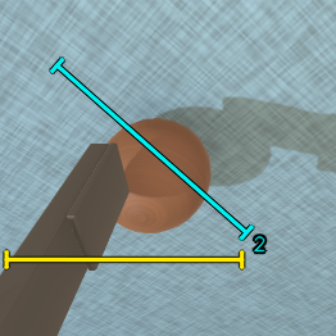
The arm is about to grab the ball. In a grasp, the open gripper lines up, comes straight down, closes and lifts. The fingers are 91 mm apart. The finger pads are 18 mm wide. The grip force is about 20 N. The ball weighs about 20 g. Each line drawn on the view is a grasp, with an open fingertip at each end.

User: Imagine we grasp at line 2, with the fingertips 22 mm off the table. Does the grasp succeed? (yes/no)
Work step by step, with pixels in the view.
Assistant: Open fingertips: (57, 65) and (246, 232)
Way in: clear.
The fingers overlap it by 18 mm from their tips.
Width at the pads: 39 mm
Once gripped, the pads press on it about 10° from head-on.
Weight: about 20 g
Center of mass: (155, 173), 9 mm horizontally from the middle of where it's gripped
The pads can hold that.
Answer: yes
